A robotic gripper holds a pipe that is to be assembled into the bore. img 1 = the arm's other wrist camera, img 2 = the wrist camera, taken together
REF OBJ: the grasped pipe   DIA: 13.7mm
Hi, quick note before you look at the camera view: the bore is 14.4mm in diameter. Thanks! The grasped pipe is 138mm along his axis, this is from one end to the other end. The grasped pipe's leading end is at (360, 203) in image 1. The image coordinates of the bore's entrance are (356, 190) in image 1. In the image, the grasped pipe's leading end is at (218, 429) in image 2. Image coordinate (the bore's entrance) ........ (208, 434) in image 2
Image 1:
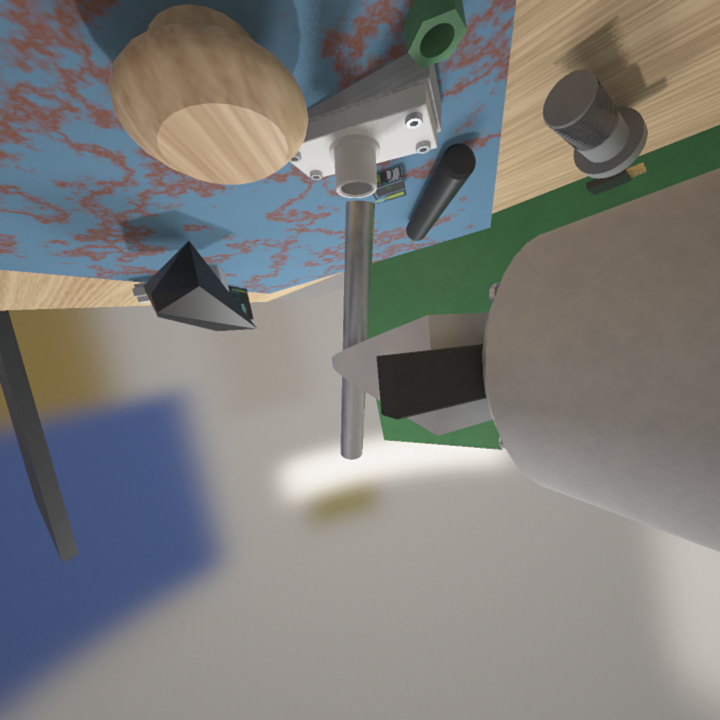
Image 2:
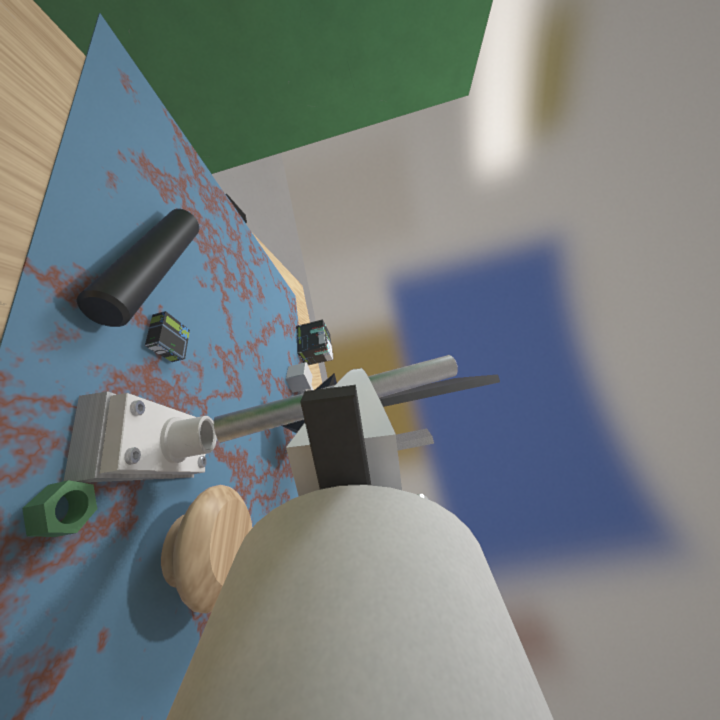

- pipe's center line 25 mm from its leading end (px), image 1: (358, 259)
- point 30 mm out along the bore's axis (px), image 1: (359, 257)
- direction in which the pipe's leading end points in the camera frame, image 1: [0.04, -0.95, -0.32]
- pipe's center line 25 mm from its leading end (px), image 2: (267, 416)
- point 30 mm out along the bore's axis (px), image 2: (266, 423)
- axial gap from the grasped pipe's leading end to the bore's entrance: 5.6 mm
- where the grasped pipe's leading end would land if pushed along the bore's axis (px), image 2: (207, 431)
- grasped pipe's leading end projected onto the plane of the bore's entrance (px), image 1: (359, 190)
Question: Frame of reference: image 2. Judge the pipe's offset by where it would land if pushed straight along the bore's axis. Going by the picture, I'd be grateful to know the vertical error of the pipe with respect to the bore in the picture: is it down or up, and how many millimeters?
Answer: Up, 1.4 mm
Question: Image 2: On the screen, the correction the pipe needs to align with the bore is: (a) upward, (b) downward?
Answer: (b) downward
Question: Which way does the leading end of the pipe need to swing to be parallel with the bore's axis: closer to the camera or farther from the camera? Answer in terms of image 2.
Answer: farther
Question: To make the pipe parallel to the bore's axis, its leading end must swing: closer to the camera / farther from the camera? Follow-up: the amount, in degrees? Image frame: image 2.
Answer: 10 degrees farther
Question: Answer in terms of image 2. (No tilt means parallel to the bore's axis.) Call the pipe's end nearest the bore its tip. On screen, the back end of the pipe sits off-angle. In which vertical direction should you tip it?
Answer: Down
